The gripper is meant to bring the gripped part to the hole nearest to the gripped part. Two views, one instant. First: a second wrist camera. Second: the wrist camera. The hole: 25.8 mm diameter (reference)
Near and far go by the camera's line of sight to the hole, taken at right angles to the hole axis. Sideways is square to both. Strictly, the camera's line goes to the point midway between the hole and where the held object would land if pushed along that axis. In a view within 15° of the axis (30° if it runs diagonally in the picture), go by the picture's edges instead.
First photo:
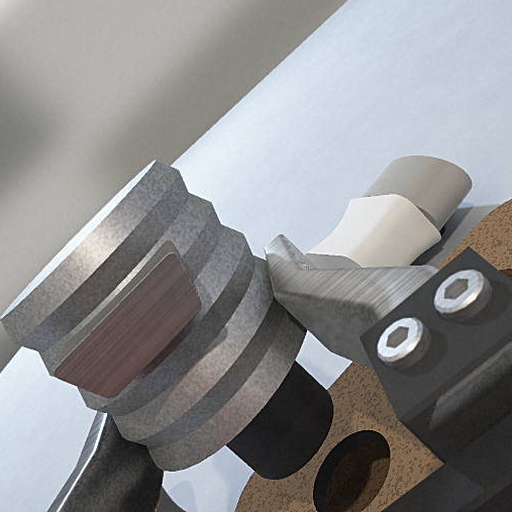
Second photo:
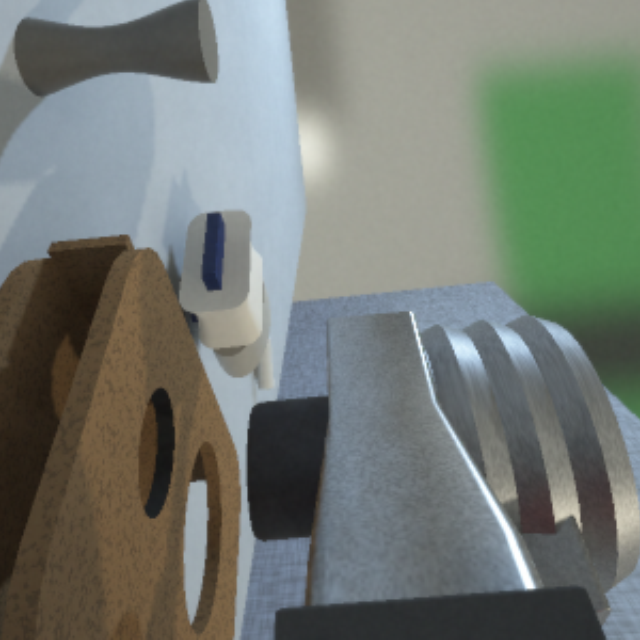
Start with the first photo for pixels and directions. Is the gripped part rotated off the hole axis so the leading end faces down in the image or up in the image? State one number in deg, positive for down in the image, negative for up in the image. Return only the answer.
0

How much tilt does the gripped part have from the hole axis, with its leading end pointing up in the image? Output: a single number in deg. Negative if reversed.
0

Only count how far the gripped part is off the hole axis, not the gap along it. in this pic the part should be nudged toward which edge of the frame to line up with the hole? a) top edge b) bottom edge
a

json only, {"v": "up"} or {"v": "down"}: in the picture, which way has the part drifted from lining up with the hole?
{"v": "down"}

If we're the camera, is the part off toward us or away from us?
toward us

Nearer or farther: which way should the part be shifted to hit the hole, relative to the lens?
Farther

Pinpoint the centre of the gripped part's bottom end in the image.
(295, 433)

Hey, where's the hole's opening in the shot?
(350, 473)

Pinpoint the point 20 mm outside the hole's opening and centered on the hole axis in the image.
(298, 425)

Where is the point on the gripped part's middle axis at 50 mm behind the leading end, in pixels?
(145, 295)

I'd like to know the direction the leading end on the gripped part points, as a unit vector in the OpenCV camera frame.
[0.70, 0.69, 0.18]

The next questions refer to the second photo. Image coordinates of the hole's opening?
(158, 449)

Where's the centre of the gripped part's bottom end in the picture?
(256, 468)

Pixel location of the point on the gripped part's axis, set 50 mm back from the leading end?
(484, 445)

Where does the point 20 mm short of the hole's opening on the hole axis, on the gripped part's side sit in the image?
(245, 440)

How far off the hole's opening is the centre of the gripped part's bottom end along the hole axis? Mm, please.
23 mm

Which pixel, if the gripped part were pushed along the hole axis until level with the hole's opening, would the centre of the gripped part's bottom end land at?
(151, 478)

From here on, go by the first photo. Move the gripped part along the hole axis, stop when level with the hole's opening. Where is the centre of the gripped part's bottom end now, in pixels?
(357, 490)
